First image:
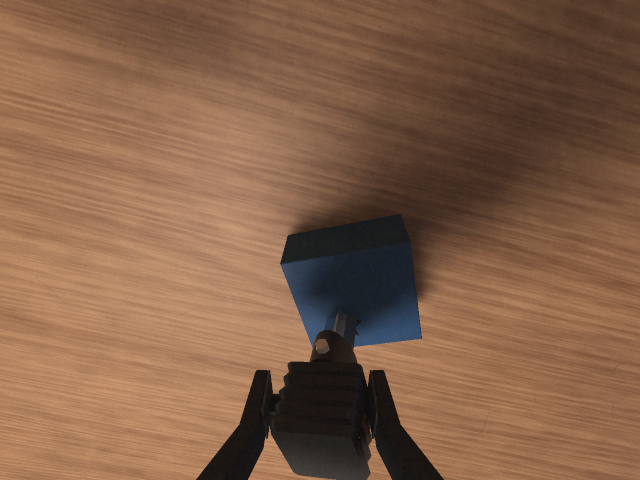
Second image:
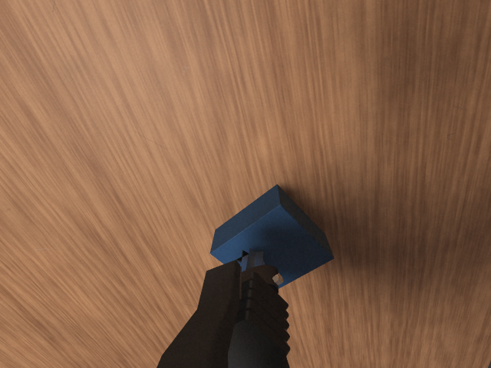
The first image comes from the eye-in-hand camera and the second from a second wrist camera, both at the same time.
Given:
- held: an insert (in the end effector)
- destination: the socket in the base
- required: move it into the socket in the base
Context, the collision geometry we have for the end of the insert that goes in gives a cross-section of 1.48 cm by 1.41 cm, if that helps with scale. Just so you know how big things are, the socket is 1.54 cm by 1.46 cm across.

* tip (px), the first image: (343, 320)
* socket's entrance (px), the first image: (345, 326)
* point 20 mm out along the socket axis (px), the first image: (346, 361)
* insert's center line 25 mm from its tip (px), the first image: (335, 366)
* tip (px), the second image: (254, 256)
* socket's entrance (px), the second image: (248, 259)
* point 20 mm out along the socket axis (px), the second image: (247, 285)
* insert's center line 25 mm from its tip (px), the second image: (250, 287)
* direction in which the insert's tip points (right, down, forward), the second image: [0.13, -0.39, 0.91]
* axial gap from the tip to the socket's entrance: 1 mm
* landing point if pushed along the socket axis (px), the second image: (254, 255)
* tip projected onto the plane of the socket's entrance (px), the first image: (343, 318)

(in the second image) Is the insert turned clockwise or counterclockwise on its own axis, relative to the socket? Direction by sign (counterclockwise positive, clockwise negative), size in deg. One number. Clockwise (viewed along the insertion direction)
-1

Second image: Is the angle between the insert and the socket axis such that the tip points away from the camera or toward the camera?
away

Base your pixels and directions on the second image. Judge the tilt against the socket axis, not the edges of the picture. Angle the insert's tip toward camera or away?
toward

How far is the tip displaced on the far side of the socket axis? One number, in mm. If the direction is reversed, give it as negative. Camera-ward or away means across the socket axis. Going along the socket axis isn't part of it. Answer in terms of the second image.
-4

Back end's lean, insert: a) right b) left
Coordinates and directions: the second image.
b

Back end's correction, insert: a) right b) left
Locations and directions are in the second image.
a
